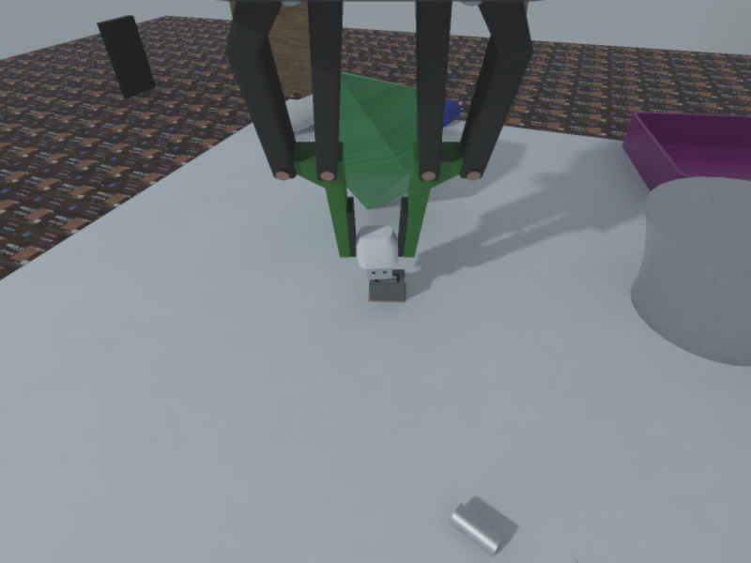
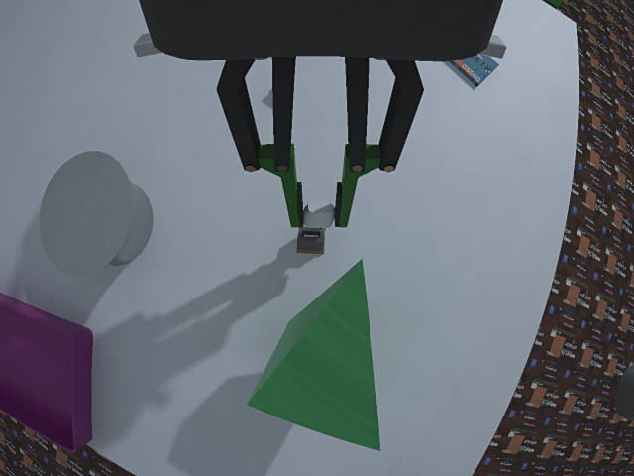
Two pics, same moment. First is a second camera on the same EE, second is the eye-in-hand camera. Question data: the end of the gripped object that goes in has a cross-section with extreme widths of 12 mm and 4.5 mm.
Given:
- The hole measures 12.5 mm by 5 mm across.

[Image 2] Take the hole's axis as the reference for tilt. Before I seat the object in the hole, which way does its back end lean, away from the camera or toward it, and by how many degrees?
Toward the camera, by 3.9 degrees.
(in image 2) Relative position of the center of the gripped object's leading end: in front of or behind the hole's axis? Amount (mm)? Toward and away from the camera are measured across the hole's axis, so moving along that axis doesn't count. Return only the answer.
behind, 2.1 mm
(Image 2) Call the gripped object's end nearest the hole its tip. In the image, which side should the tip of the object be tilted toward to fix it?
Right
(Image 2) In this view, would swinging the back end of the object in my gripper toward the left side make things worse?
No
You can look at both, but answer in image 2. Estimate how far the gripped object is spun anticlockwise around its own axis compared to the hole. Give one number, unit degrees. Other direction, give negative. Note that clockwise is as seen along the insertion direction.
2.7
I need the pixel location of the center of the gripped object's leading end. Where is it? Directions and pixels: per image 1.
(380,275)
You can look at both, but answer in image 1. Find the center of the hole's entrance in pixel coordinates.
(387,277)
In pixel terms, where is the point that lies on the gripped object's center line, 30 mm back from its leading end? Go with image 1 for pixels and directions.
(375,235)
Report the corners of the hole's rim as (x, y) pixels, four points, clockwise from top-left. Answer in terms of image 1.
(374,273), (399,273), (399,282), (374,281)
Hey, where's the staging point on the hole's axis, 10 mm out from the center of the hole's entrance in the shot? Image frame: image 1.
(386,266)
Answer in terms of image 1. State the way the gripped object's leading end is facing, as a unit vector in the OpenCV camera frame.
[0.07, 0.59, 0.80]
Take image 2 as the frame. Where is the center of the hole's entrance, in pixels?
(311,234)
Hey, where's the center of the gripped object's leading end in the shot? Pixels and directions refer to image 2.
(316,228)
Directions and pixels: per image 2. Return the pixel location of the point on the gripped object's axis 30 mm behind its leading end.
(320,208)
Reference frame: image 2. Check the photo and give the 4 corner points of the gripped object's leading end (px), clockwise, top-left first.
(307,225), (325,225), (325,231), (307,231)
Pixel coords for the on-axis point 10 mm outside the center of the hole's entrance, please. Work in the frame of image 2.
(311,227)
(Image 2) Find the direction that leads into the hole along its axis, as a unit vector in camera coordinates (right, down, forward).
[-0.04, 0.42, 0.91]
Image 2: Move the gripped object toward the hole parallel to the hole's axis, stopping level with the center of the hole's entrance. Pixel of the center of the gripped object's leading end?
(316,231)
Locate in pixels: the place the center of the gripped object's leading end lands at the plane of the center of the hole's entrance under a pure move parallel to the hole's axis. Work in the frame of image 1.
(380,281)
